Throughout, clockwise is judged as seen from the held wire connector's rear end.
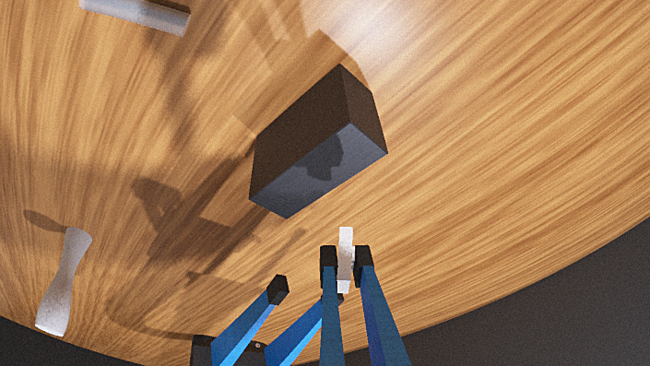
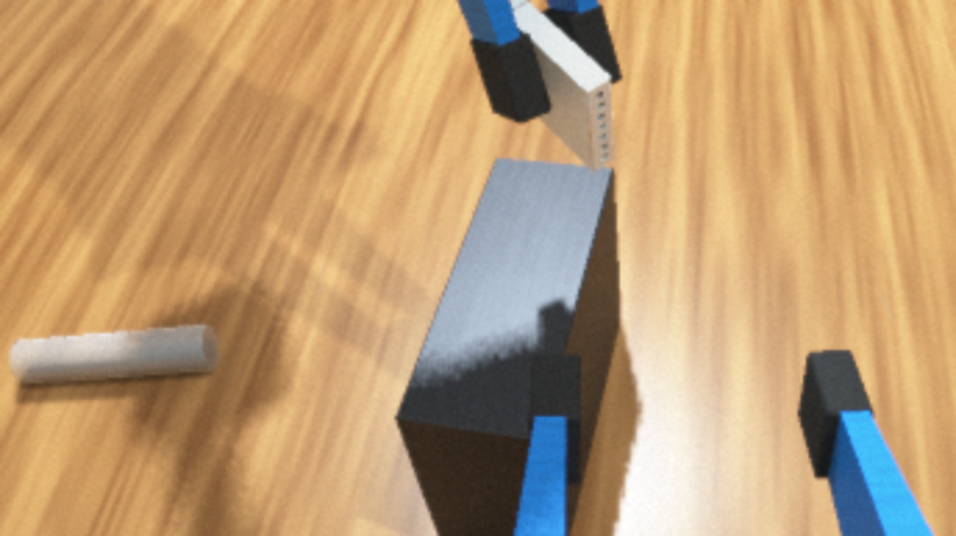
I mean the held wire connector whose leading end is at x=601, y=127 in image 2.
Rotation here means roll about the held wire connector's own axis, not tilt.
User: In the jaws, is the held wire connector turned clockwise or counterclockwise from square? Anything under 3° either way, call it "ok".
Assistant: Clockwise
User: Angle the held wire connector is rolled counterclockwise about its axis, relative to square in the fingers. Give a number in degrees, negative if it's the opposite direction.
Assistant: -5
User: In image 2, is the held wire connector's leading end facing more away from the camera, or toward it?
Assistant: Toward
